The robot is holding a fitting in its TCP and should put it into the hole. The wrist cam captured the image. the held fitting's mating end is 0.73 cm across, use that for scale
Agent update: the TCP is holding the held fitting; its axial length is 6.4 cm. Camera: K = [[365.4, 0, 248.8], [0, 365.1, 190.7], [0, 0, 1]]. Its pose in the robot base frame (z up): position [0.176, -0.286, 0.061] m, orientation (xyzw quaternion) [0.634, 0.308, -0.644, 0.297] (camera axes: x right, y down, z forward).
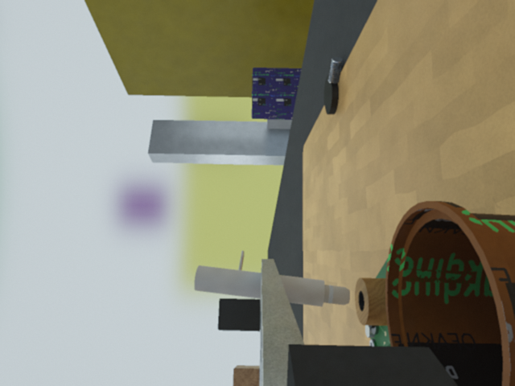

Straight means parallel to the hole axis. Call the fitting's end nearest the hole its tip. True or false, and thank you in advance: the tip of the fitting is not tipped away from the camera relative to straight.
True
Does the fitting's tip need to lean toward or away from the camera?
It needs to lean away from the camera.
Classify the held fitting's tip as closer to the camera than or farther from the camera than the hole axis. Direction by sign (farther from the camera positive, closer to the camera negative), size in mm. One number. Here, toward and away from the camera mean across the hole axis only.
-2.0
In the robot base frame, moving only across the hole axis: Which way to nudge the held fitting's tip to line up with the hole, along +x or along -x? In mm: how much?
0.7 mm +x
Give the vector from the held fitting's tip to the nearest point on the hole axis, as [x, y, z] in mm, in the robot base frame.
[0.7, -2.5, 0.0]
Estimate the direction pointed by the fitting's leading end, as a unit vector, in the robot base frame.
[0.12, 0.02, -0.99]
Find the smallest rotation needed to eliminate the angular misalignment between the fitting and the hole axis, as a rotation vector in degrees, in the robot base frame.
[-1, 7, 0]
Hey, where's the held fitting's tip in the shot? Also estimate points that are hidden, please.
(348, 296)
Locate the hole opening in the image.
(361, 301)
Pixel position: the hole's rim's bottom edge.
(361, 310)
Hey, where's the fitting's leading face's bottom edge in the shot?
(348, 303)
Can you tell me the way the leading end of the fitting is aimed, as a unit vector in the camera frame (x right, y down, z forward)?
[0.99, 0.10, -0.10]
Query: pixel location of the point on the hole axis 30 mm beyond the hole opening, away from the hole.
(288, 299)
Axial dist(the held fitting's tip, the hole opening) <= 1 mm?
No
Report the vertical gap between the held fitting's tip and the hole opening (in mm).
5.6
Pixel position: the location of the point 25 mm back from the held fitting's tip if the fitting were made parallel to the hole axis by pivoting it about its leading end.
(287, 295)
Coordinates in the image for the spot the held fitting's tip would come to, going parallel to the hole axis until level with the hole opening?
(362, 296)
